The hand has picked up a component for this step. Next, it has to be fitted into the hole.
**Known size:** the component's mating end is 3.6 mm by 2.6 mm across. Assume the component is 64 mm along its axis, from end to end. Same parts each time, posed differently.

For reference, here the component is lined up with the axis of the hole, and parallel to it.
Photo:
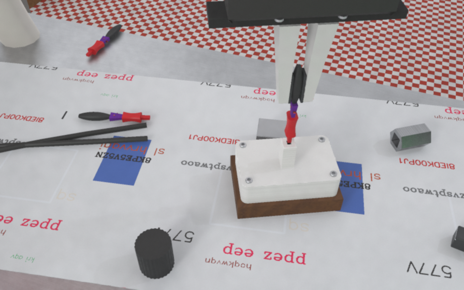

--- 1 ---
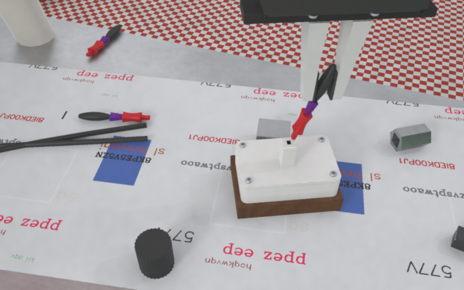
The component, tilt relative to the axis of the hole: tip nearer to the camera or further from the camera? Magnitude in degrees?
nearer, 5.3 deg

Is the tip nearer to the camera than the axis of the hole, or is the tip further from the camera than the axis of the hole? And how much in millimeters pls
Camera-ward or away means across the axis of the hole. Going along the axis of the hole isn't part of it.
further, 4 mm

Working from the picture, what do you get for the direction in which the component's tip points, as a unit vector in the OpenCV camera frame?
[-0.31, 0.69, 0.65]

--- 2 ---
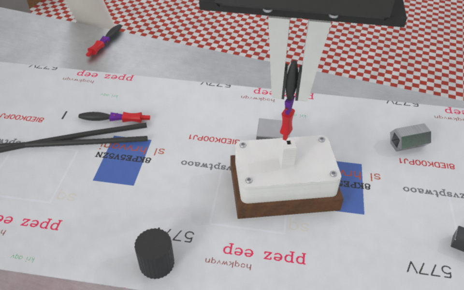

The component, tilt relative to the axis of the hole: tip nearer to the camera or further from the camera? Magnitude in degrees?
further, 0.2 deg

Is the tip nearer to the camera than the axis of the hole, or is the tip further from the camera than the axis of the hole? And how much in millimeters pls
nearer, 2 mm

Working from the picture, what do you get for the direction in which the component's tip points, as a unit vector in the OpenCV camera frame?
[0.00, 0.70, 0.71]

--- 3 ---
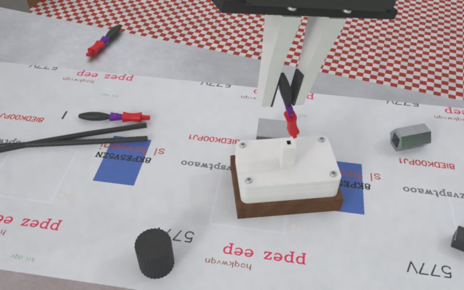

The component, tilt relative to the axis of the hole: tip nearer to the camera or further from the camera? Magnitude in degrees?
further, 13.3 deg

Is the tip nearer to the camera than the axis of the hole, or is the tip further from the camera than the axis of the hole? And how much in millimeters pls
nearer, 1 mm

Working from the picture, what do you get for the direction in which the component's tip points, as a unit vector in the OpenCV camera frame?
[0.22, 0.54, 0.81]

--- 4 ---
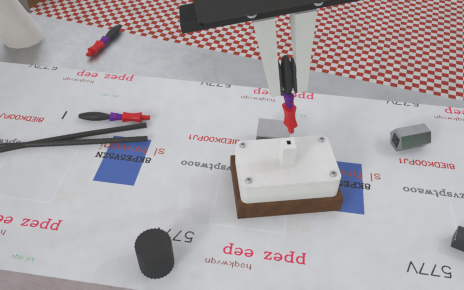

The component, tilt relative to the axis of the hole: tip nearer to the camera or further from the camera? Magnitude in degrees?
further, 4.2 deg

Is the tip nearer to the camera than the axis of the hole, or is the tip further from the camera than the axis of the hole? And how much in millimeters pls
nearer, 1 mm

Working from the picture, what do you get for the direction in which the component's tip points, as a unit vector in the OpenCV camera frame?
[0.14, 0.66, 0.73]

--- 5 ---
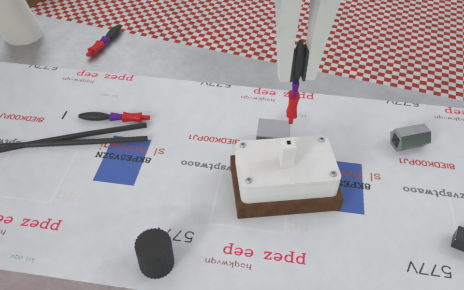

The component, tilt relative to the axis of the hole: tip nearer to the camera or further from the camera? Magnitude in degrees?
0.0 deg

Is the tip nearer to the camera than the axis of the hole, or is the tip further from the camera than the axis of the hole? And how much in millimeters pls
further, 2 mm

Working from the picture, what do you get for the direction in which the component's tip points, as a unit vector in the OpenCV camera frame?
[-0.01, 0.70, 0.71]

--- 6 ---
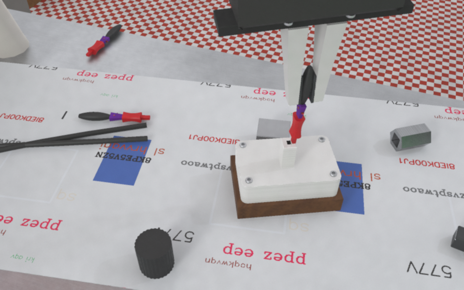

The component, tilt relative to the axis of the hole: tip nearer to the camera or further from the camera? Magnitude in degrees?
nearer, 0.8 deg

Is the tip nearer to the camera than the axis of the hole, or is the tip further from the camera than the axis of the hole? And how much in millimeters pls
further, 1 mm

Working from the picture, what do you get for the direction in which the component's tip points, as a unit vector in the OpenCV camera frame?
[-0.07, 0.70, 0.71]

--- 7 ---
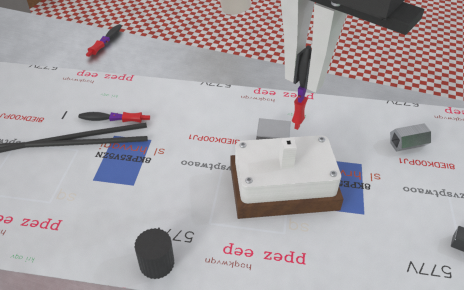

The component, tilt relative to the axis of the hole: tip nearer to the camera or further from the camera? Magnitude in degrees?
nearer, 0.3 deg

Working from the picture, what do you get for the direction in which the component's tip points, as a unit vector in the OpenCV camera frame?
[0.00, 0.71, 0.71]
